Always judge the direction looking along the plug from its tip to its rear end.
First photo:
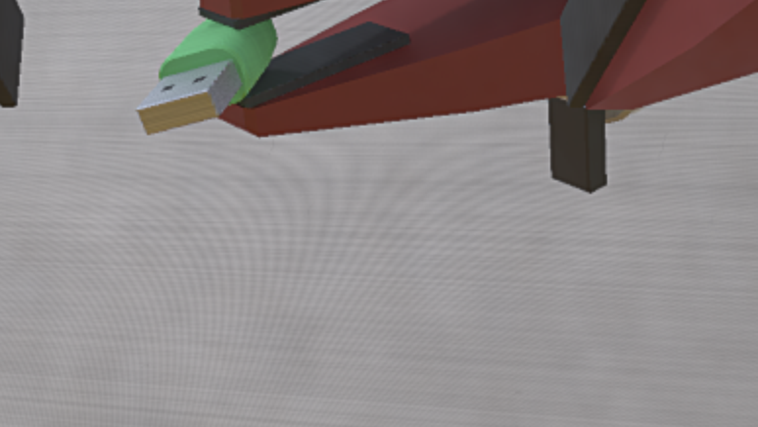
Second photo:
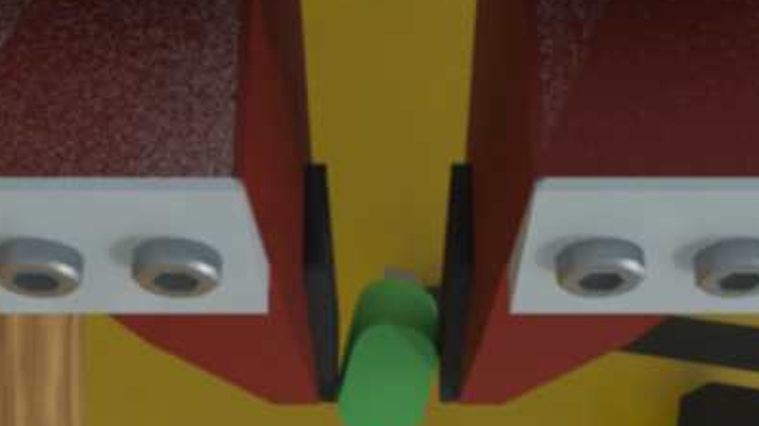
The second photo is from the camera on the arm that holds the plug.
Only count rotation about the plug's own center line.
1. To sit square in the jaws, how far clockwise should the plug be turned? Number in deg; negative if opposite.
15
